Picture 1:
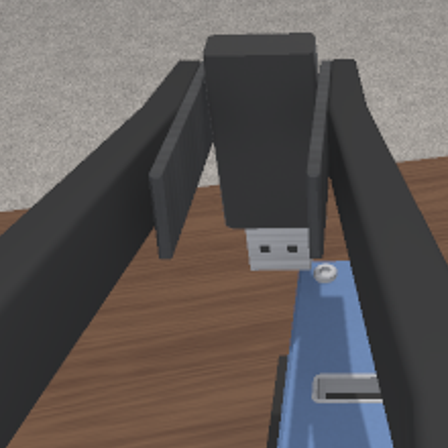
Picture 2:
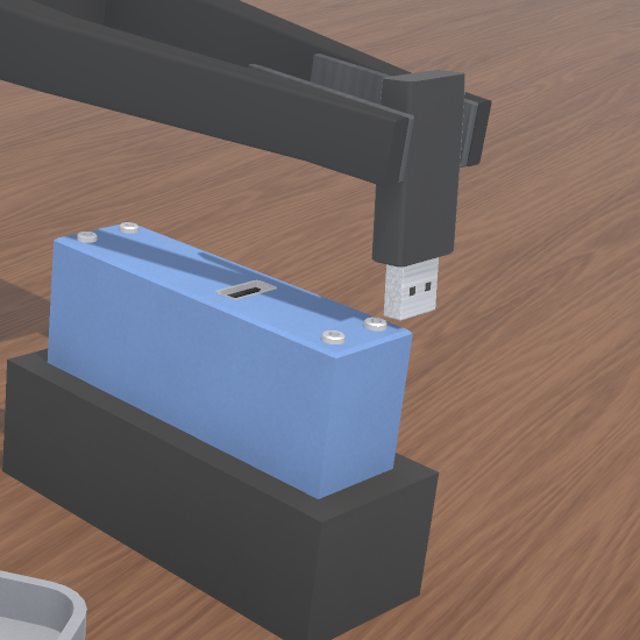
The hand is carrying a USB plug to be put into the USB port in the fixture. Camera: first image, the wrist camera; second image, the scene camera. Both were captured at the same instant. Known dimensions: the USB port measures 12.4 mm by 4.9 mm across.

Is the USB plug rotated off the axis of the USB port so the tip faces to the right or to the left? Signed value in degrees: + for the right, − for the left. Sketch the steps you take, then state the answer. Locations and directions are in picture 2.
Tip at x=409, y=313
30 mm back along its center line: x=418, y=170
If it were straight, that would be at x=429, y=173
The difference has a component of 11.1 px to the left
At about 5.07 px/mm, that's 11.1 / 5.07 = 2.2 mm
Its back end leans asin(2.2 / 30) = 4° that way, so its tip points to the right
Final answer: 4

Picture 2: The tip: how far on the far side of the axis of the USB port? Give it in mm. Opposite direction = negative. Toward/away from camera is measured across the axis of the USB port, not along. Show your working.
Picture 2: tip at x=409, y=313, USB port at x=246, y=289
Picture 1: tip at x=281, y=262, USB port at x=354, y=388
Let g be the gap along the axis, d the offset away from picture 2's camera, and s the offset to the right in picture 2
s ≈ 34.5 mm
In picture 2 it looks -1.6 mm out along the axis: 0.94 g + 0.33 d - 0.02 s = -1.6
In picture 1 it looks -13.6 mm across the axis (right is positive): -0.81 d - 0.58 s = -13.6
Solving: g = 1.8 mm, d = -7.9 mm
Final answer: -7.9

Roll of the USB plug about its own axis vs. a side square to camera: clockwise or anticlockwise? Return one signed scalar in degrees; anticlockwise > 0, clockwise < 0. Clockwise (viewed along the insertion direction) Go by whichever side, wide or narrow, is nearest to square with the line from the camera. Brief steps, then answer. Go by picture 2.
Across its tip, its midline runs from x=400, y=311 to x=418, y=315
Square to the camera, that would run from x=398, y=312 to x=420, y=313
So it's rolled about 36° clockwise
Final answer: -36

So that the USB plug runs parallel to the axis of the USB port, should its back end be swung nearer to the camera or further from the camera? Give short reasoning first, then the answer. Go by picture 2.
If it were straight, the USB plug would be seen about 70° from end-on
It's seen about 74° from end-on
Its back end leans 74 - 70 = 4° further from the camera, so its tip points nearer to the camera
Final answer: Nearer

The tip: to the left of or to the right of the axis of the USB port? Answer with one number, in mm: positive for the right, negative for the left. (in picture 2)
34.5

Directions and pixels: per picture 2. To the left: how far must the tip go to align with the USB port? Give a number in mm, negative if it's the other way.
34.5

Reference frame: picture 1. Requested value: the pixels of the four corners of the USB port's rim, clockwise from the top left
x=318, y=377, x=391, y=377, x=392, y=399, x=316, y=399

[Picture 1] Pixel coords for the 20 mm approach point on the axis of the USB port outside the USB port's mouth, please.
x=351, y=292

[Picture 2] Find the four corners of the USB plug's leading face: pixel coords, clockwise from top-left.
x=382, y=316, x=418, y=305, x=435, y=310, x=400, y=321

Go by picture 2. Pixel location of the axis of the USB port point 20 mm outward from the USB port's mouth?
x=255, y=200

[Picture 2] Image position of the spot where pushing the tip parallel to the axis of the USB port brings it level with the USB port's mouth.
x=408, y=321

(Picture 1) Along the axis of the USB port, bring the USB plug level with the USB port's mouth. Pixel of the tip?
x=282, y=270
